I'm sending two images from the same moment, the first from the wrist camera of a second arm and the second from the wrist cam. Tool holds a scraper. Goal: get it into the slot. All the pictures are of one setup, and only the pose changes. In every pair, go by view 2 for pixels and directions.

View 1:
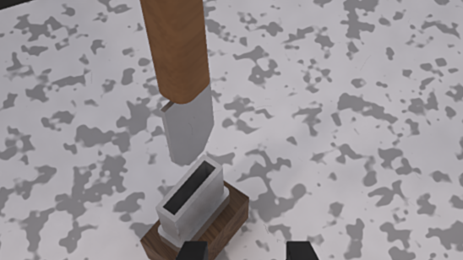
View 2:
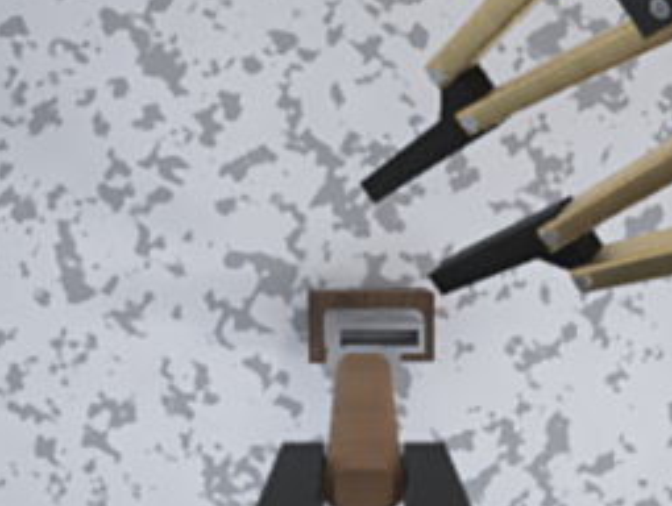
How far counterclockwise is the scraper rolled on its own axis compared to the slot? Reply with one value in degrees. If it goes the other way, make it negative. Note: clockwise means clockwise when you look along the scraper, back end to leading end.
0

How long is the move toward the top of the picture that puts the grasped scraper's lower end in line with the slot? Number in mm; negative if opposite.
+1

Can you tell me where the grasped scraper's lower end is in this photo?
(363, 346)

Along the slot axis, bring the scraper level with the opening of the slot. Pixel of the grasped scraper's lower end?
(360, 341)

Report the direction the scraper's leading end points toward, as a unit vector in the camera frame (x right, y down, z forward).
[0.00, -0.32, 0.95]

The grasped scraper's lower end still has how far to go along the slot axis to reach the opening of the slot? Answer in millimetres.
12 mm

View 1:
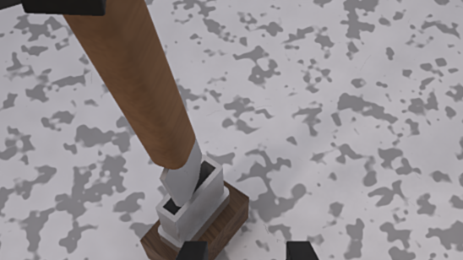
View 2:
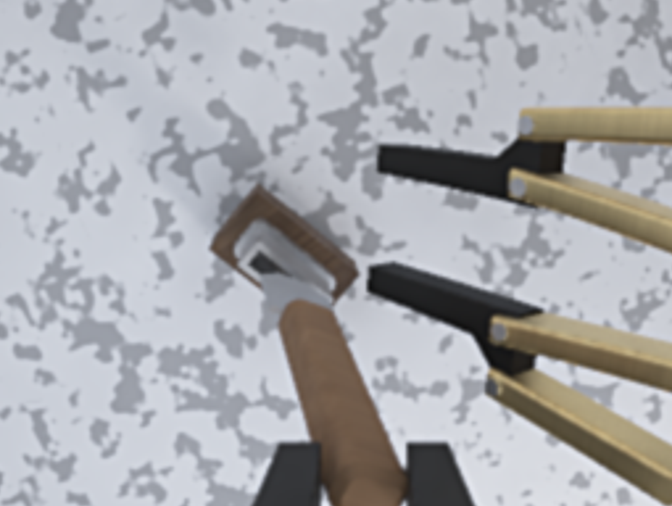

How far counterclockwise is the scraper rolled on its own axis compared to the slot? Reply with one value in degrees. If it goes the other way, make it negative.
+16

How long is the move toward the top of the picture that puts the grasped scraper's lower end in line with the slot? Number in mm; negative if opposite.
-2

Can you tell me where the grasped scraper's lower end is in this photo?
(291, 279)

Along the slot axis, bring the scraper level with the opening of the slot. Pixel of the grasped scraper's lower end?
(290, 277)

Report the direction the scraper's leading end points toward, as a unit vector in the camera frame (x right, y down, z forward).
[-0.19, -0.50, 0.85]

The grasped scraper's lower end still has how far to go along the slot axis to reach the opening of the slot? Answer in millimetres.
2 mm

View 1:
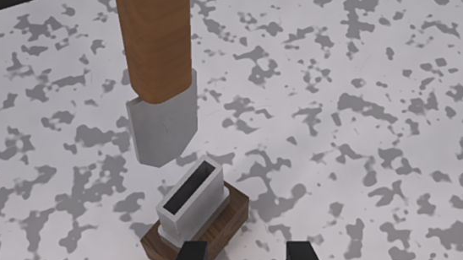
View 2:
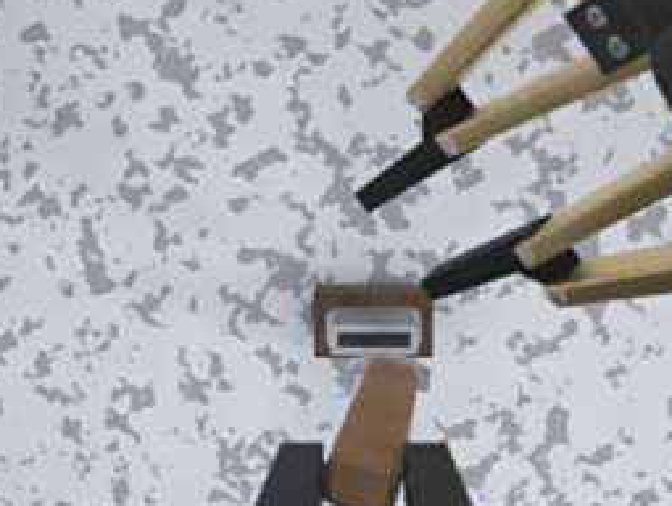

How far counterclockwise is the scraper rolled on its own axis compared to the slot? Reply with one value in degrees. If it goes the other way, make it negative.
-15

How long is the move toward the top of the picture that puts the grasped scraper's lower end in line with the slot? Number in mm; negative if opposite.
-1

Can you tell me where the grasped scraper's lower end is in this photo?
(398, 355)

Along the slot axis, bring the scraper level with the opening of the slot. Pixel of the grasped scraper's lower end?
(394, 337)

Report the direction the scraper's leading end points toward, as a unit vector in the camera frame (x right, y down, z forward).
[0.09, -0.30, 0.95]

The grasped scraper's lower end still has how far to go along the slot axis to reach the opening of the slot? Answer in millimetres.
28 mm

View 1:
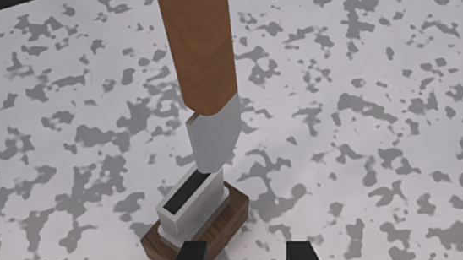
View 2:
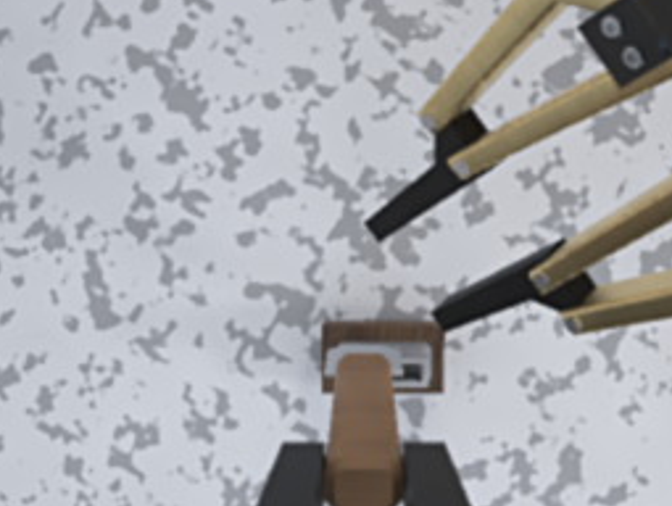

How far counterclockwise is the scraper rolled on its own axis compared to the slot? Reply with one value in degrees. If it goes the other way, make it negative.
0

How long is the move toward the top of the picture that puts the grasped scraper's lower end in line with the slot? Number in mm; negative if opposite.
-11

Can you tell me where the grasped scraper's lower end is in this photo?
(363, 346)

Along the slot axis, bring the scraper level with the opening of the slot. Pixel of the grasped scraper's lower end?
(364, 338)

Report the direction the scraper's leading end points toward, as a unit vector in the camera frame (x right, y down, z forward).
[0.00, -0.32, 0.95]

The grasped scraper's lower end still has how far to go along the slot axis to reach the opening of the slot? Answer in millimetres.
19 mm
